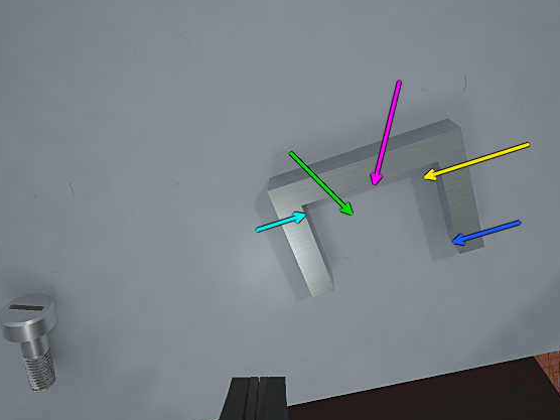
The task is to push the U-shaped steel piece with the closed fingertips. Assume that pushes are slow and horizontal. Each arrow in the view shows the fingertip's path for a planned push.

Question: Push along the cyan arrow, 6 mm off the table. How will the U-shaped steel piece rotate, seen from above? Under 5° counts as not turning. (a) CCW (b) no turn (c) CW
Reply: b
